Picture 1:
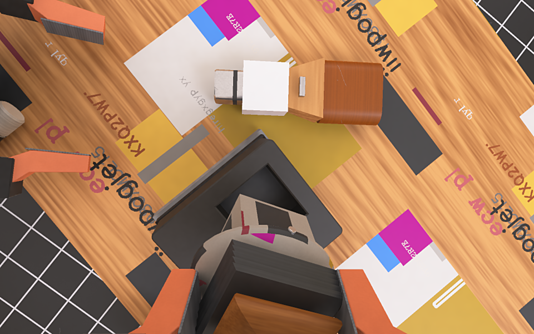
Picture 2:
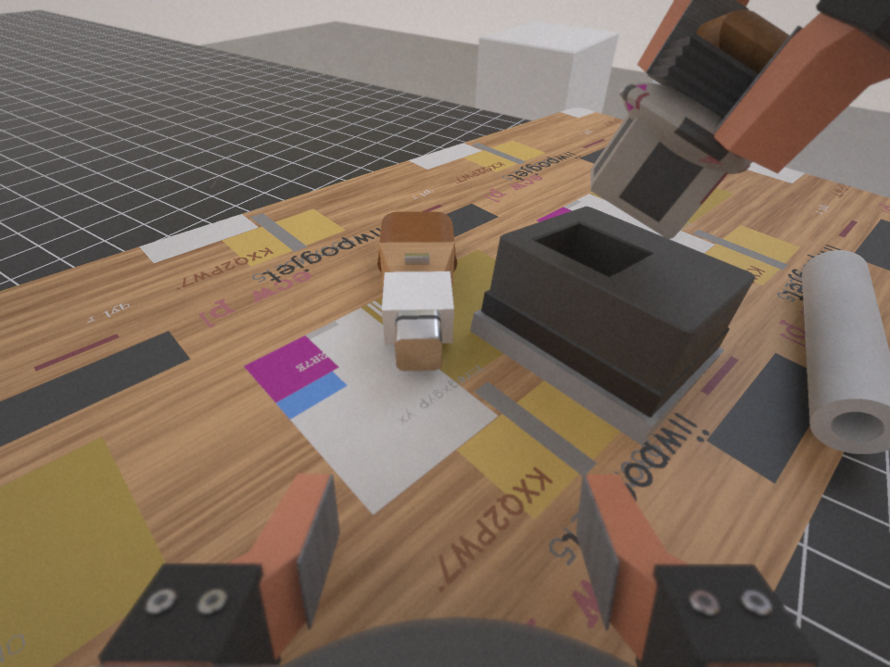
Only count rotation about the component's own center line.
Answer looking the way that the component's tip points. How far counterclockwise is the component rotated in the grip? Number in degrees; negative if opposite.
-25

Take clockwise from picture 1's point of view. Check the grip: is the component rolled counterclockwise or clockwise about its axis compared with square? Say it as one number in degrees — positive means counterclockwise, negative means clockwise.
-25
